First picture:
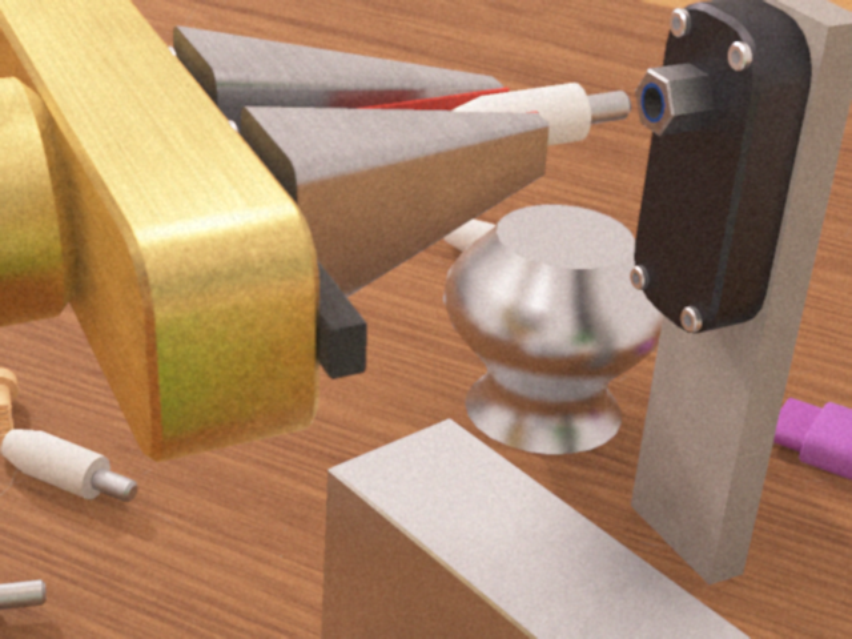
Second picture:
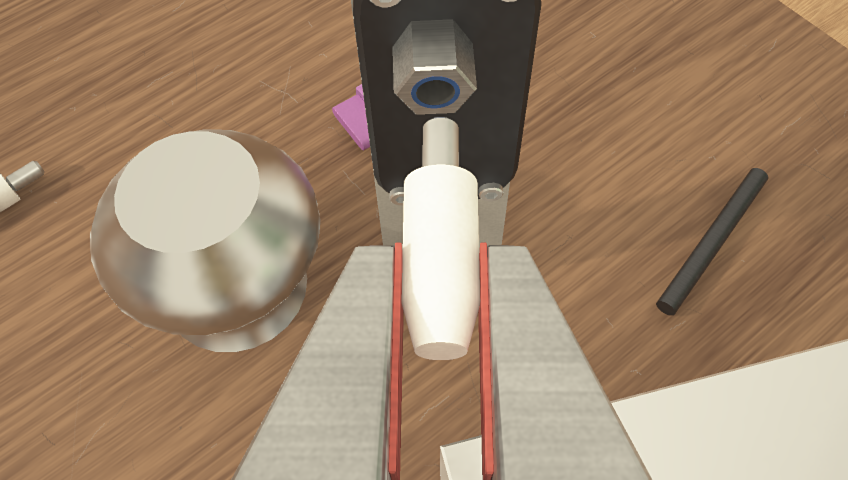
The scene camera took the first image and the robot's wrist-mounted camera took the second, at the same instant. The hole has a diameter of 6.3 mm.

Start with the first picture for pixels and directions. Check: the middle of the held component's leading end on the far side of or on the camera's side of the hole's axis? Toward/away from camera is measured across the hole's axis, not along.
camera's side
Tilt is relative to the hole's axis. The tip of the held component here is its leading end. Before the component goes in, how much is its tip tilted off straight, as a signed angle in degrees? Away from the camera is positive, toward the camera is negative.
-3.3°
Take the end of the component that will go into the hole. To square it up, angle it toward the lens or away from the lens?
Away from the lens
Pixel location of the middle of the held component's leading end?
(625, 104)
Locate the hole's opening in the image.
(652, 102)
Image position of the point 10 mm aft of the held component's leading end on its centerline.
(580, 111)
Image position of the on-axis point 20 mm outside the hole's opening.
(566, 115)
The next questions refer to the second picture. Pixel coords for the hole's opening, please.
(435, 92)
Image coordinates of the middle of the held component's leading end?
(440, 124)
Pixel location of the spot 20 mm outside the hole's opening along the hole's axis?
(442, 198)
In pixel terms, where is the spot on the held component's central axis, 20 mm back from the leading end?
(440, 237)
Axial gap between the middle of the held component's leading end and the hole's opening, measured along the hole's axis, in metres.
0.0069 m
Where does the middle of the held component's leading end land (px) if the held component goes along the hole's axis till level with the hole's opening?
(438, 89)
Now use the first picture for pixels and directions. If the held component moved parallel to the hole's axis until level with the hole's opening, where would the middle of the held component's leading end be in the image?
(654, 100)
